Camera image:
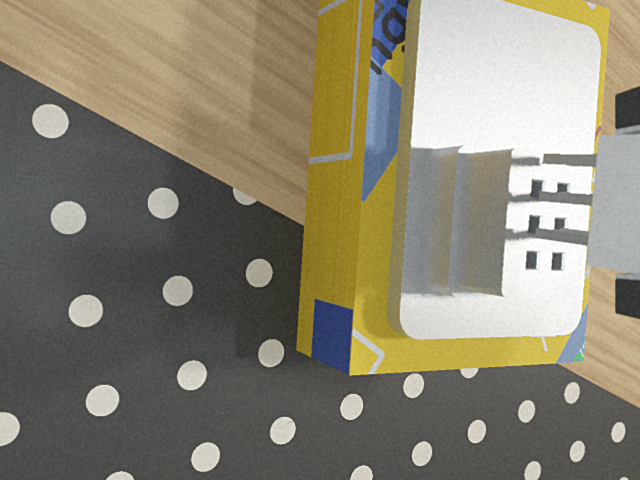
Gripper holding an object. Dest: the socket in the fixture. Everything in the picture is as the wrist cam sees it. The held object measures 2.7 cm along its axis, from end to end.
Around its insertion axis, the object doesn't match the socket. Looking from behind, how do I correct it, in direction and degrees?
Clockwise by 3°

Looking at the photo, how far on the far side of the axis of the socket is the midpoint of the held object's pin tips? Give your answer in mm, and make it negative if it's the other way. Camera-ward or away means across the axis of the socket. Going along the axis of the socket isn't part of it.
-2.7

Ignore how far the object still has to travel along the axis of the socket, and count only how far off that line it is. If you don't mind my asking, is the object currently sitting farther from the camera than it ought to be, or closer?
closer

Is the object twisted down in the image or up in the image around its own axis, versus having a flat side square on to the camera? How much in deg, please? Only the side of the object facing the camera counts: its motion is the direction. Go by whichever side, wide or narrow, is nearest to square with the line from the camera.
Down, 1°

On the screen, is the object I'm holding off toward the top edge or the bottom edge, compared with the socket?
top

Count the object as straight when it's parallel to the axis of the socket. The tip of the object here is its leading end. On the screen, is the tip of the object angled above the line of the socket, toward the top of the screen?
Yes

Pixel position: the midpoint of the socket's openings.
(548,225)

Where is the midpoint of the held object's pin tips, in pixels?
(554,196)

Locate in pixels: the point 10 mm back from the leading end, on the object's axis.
(595,200)

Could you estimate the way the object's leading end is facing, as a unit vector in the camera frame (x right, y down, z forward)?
[-0.53, -0.12, 0.84]

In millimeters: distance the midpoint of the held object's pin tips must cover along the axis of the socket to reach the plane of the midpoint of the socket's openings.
4.1 mm

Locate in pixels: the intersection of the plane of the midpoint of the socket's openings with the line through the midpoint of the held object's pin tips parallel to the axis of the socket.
(540,197)
